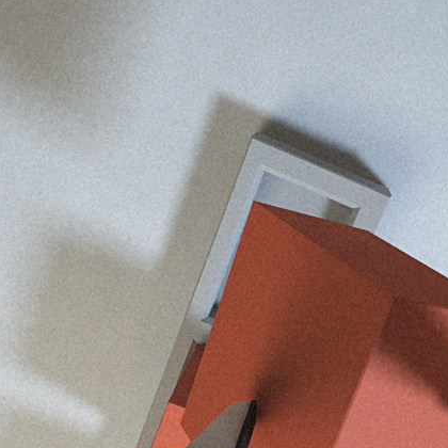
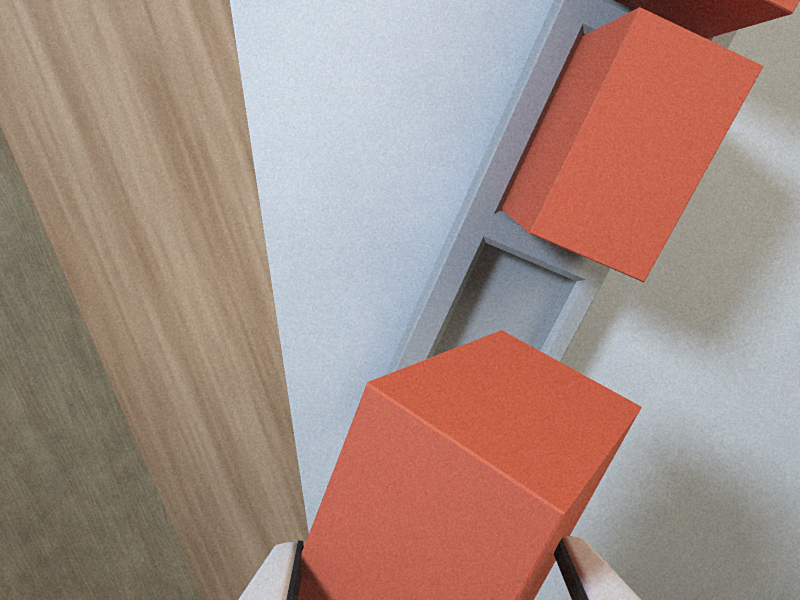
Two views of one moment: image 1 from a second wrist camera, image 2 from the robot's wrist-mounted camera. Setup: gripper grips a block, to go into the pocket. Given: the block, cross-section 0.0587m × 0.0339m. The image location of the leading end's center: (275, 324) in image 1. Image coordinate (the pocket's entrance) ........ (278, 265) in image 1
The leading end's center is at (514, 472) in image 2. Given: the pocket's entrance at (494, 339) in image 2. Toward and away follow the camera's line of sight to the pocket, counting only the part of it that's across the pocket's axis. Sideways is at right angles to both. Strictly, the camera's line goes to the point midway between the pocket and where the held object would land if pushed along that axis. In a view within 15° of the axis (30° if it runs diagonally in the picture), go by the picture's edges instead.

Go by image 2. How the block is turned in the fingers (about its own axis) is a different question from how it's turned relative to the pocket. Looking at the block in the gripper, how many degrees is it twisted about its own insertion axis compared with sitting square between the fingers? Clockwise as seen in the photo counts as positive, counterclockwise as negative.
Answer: 24°
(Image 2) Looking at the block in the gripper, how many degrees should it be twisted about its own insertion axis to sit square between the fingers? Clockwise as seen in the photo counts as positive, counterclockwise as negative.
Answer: -24°
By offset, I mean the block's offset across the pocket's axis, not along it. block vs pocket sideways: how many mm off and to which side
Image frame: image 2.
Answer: 8 mm, left
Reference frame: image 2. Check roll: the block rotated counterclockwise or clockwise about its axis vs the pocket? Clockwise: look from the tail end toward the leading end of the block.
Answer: counterclockwise
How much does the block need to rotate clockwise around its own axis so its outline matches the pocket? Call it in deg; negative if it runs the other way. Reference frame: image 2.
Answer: 2
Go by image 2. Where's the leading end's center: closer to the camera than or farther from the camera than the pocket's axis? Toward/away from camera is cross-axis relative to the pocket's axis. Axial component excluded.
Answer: farther
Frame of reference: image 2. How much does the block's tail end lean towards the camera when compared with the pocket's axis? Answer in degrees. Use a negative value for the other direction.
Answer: 20
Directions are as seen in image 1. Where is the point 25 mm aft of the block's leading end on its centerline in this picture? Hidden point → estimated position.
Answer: (323, 371)
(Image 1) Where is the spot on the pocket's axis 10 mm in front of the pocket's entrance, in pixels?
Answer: (276, 272)
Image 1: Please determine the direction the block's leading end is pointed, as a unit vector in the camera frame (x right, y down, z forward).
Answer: [-0.53, -0.40, 0.75]
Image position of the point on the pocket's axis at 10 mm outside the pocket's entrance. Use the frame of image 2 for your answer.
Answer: (499, 349)
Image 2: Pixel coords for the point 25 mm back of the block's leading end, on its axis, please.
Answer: (470, 515)
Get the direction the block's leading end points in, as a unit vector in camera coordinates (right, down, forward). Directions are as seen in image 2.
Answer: [0.52, -0.11, 0.85]
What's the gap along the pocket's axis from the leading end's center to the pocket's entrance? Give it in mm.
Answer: 77 mm
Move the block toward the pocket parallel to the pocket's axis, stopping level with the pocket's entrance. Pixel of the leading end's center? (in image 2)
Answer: (477, 355)
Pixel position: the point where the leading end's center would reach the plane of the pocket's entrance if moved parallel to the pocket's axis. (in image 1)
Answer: (294, 249)
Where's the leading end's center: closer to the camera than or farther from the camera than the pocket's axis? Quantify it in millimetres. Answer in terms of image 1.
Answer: 7 mm closer
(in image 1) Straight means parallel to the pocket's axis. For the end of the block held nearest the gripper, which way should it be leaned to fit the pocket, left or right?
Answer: left
